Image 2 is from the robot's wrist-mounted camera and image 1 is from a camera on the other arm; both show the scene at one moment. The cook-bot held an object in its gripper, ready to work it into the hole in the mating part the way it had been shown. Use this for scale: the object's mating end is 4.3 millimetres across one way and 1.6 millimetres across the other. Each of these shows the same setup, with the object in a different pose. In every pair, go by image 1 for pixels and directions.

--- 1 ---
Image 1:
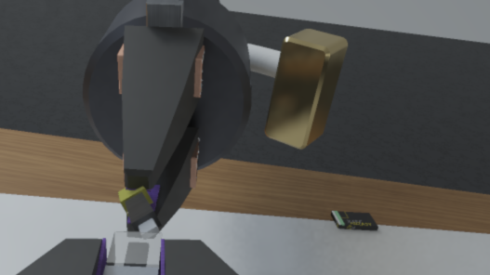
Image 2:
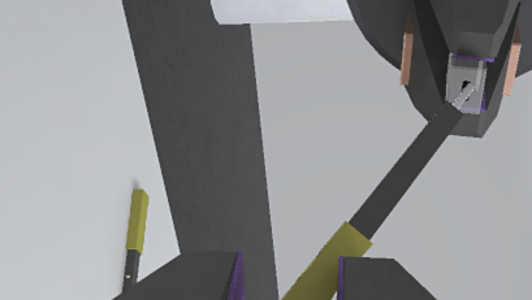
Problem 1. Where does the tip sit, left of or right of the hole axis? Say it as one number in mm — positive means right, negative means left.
2
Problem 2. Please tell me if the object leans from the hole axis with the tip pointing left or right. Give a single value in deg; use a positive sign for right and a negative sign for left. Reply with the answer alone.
6
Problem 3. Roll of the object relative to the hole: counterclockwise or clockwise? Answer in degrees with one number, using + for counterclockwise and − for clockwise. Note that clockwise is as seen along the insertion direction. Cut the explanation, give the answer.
-30
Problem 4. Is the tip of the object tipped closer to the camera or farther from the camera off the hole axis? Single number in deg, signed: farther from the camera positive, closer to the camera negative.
-21

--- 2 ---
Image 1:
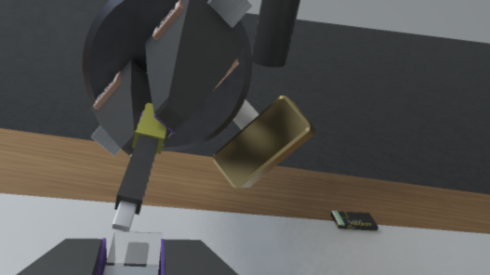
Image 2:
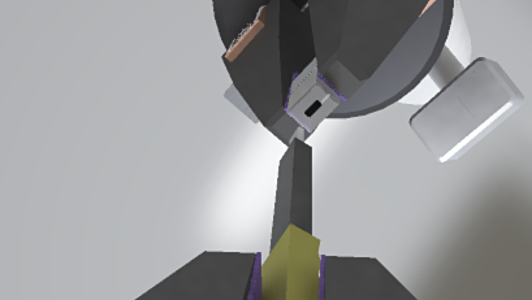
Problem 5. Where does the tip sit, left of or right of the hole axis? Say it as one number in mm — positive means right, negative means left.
-5
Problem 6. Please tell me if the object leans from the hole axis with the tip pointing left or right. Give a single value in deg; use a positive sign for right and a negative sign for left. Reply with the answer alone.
-2
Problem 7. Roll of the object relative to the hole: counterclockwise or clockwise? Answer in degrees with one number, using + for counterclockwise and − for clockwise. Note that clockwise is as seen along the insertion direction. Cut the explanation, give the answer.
11
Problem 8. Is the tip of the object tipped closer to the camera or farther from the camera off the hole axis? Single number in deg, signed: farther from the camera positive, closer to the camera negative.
1

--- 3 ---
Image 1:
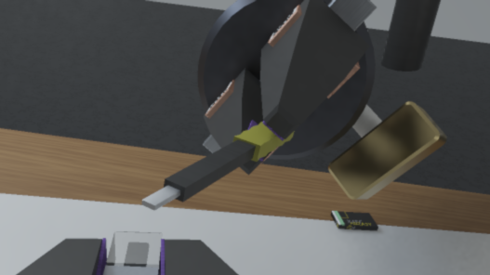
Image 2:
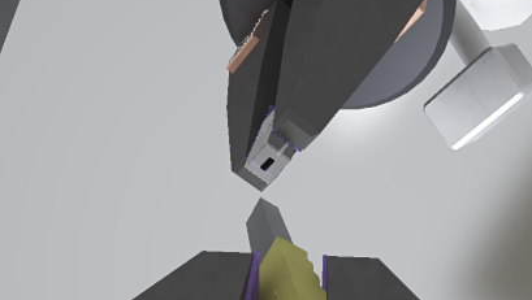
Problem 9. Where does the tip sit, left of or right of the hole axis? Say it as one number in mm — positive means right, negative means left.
1
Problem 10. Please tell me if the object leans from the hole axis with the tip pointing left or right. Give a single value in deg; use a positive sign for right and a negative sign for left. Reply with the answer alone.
-31
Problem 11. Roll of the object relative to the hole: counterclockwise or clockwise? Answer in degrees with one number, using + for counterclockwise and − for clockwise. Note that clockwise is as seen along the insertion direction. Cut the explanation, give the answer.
7

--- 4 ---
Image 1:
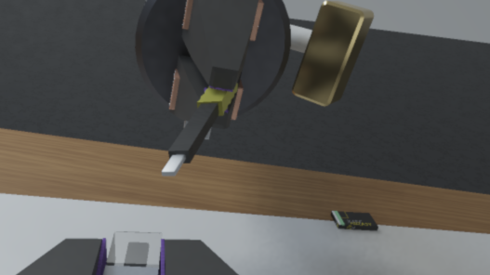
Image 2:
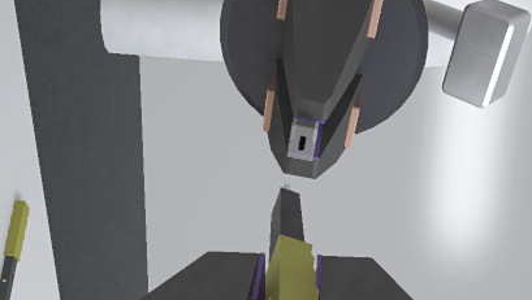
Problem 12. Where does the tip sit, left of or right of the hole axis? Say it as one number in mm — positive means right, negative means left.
5
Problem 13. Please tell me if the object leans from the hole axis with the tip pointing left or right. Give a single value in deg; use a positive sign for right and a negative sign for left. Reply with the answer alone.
-14
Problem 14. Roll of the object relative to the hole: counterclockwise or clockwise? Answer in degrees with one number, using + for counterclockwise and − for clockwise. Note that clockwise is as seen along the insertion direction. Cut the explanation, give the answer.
-9
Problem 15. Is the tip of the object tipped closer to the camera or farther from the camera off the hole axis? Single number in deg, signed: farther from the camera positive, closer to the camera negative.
5

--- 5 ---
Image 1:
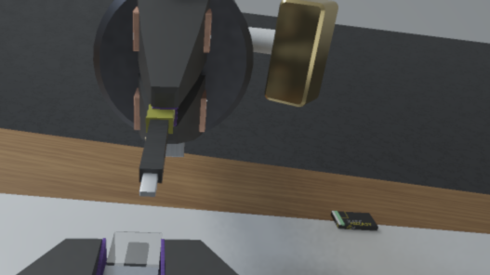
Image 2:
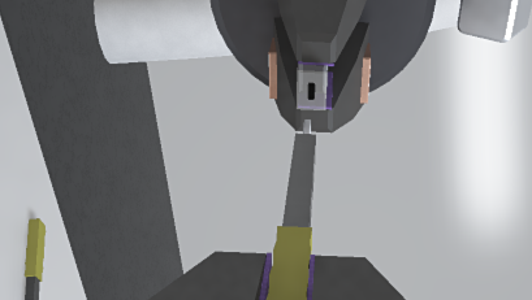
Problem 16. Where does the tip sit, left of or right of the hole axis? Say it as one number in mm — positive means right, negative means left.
0
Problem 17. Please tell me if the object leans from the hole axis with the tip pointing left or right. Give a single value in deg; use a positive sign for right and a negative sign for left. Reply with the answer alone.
0
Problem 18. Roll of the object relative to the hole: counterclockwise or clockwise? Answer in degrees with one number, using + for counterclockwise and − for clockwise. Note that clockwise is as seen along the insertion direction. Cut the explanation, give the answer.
0
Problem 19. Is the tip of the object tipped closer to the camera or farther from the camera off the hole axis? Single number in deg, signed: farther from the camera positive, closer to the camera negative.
0

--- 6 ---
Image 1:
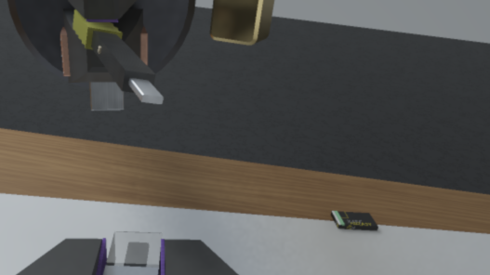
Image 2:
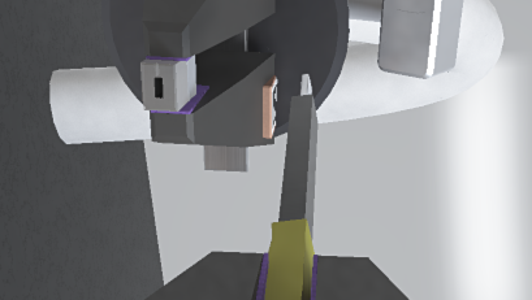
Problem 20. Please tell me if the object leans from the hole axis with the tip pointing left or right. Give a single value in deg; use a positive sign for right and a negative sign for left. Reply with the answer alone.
18
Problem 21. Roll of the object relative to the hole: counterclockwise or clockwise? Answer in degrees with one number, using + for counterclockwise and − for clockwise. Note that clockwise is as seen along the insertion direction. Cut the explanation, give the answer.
11
